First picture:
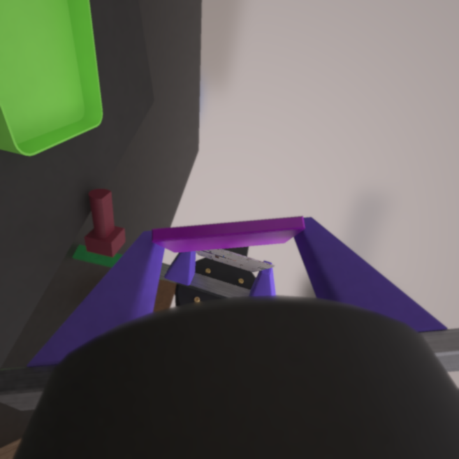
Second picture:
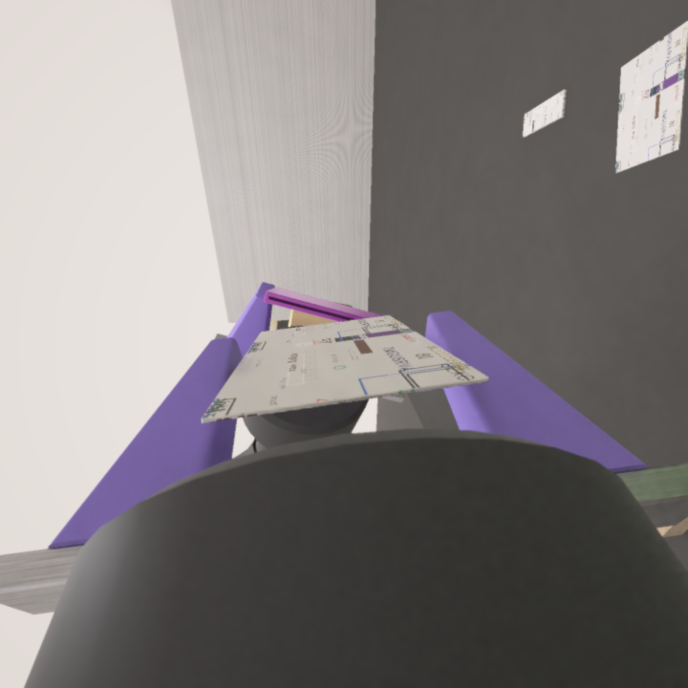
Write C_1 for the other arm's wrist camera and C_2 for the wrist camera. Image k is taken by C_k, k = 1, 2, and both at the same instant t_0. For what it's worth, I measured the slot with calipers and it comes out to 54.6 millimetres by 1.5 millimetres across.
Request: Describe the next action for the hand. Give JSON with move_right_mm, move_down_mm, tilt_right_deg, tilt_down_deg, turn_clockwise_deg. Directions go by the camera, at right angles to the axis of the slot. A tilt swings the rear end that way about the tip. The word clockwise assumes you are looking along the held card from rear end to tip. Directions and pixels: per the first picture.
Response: {"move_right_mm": -0.3, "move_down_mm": -3.3, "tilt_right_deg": 3, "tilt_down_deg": 0, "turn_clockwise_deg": 22}
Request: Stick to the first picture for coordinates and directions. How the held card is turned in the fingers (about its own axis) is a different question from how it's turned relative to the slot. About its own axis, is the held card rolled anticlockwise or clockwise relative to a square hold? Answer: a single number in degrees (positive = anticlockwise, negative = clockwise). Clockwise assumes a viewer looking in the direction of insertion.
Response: 0.0
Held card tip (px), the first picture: [230, 252]
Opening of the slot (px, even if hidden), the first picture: [229, 243]
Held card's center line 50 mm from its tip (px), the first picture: [227, 259]
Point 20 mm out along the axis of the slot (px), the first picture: [229, 248]
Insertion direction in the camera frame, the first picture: [-0.01, -0.21, -0.98]
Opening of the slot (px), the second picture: [328, 313]
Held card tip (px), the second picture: [326, 324]
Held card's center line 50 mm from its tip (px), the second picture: [335, 353]
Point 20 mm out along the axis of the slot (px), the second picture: [328, 319]
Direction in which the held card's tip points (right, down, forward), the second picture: [-0.10, -0.22, 0.97]
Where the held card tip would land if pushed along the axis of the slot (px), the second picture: [326, 320]
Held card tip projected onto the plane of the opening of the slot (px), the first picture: [229, 249]
